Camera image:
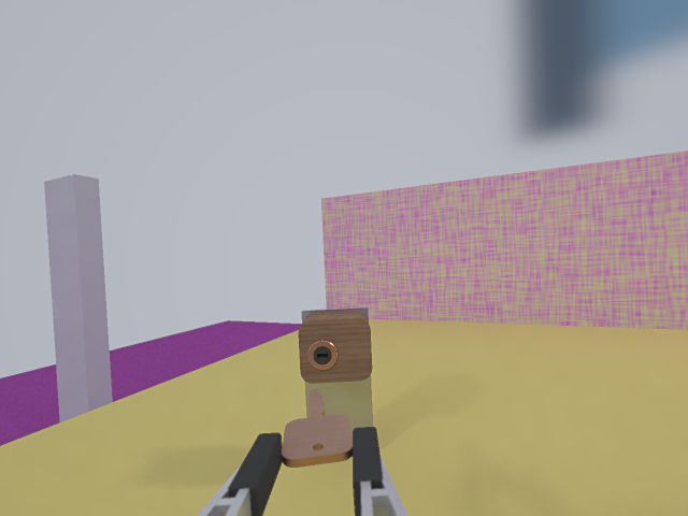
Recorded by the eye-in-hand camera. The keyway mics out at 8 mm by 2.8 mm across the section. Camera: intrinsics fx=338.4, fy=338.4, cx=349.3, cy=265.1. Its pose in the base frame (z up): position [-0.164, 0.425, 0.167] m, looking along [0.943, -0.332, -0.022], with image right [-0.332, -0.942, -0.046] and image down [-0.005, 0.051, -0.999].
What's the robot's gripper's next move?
Tilt the held key's rear end 5.4° to the left and 2.6° toward the viewer, pivoting on its tip. Move the held key 0.8 mm away from the viewer. Then slide it straight in.
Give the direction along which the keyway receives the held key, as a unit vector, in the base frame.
[0.95, -0.31, 0.00]
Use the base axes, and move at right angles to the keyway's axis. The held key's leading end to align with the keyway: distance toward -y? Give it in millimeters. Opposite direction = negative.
-0.3
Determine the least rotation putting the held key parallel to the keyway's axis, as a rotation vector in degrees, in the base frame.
[1, 4, -5]
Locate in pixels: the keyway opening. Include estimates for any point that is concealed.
(322, 355)
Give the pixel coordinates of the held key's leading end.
(316, 390)
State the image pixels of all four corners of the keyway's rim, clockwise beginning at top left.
(316, 353), (328, 353), (328, 357), (316, 357)
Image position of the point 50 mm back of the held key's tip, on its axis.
(318, 450)
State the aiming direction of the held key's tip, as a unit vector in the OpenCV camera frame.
[-0.11, -0.08, 0.99]
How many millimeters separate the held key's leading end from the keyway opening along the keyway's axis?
Unclear at this size: roughly 62 to 88 mm. A closer look would help.
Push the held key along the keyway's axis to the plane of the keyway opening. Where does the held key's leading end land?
(322, 354)
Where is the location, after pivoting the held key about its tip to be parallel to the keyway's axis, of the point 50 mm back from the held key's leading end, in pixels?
(306, 443)
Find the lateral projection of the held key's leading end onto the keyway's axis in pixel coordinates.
(315, 392)
